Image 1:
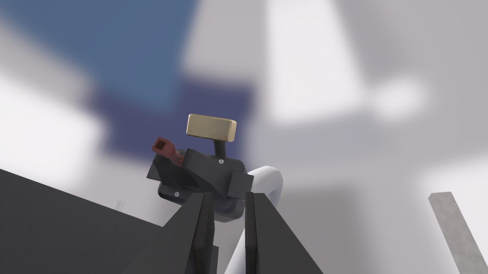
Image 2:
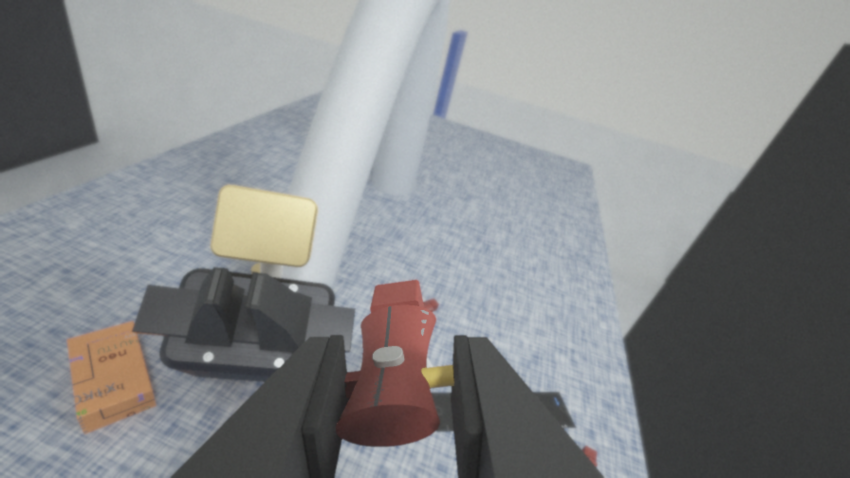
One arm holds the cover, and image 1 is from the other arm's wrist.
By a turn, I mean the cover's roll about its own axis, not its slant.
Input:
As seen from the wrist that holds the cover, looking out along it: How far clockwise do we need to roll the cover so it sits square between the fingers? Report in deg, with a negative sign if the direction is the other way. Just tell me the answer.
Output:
+9.8
